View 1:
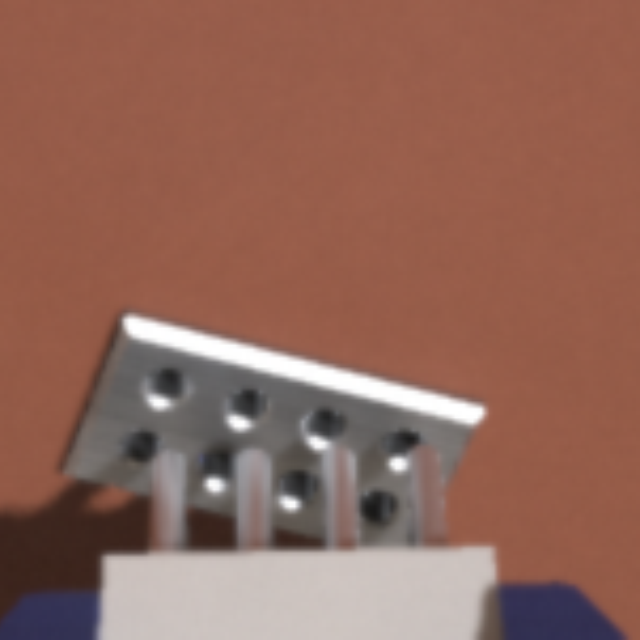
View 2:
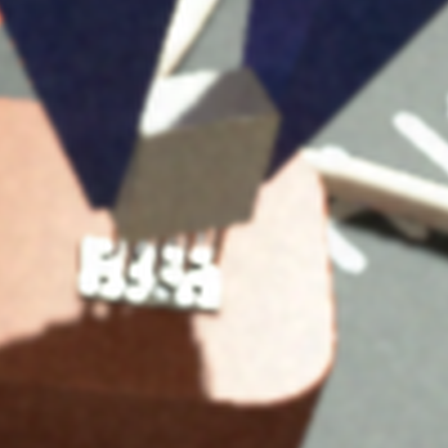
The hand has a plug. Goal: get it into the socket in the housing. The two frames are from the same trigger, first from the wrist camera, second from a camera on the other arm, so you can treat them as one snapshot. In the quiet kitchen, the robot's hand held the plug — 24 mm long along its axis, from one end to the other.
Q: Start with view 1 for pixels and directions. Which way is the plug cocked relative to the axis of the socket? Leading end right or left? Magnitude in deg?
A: 0°

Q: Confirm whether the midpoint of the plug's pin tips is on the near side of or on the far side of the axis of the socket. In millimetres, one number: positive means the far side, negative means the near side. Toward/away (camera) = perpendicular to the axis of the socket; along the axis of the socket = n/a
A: 0.4

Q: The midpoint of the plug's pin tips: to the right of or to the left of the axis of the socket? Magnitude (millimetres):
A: 0.9 mm right

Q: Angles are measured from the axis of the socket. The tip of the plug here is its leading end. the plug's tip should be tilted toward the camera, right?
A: yes

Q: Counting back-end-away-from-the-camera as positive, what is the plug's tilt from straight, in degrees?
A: -2 degrees

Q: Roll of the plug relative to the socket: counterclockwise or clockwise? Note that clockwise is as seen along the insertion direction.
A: counterclockwise

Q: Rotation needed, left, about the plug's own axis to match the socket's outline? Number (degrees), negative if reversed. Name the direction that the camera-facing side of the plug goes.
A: -20

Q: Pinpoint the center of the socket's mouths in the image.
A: (272, 449)

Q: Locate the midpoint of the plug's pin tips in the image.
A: (296, 494)

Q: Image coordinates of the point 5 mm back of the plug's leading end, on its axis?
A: (299, 578)

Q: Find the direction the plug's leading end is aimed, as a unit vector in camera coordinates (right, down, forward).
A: [0.01, -0.41, 0.91]

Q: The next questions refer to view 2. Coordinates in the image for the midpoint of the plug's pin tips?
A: (163, 260)

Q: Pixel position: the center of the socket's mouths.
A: (150, 272)

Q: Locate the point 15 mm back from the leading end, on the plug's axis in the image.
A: (184, 163)

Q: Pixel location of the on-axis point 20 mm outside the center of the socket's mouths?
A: (182, 147)

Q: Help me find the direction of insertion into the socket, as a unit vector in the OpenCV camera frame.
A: [0.00, 0.66, 0.75]

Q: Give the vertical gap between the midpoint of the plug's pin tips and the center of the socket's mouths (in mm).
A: 2.3

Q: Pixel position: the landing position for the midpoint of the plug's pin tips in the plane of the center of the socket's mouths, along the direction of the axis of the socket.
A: (159, 274)

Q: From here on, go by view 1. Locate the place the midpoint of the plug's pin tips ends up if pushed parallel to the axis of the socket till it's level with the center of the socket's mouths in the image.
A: (295, 456)
